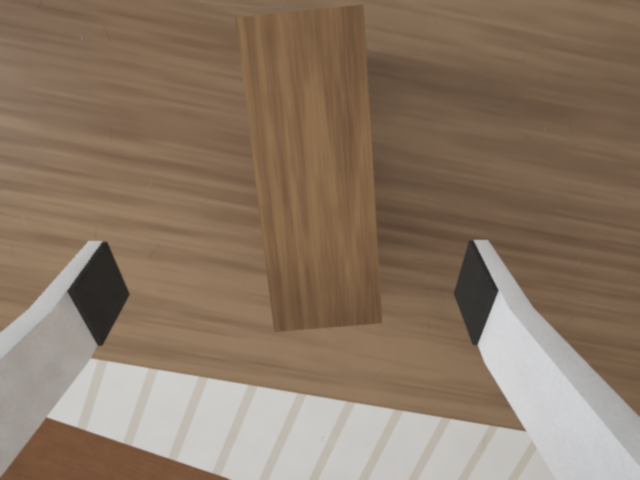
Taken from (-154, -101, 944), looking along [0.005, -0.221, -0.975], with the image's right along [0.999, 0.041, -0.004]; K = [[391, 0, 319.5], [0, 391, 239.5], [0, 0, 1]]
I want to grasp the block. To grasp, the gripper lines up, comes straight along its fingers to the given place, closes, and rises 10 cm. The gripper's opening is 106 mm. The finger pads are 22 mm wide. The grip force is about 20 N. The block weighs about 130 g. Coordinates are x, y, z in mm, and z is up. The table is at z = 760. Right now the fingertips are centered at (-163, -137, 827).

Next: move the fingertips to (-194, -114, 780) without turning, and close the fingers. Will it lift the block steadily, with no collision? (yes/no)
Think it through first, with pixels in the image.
Open fingertips: (96, 179) and (352, 178)
Their height above the table: 20 mm
Way in: a finger hits the block at (375, 268).
Answer: no
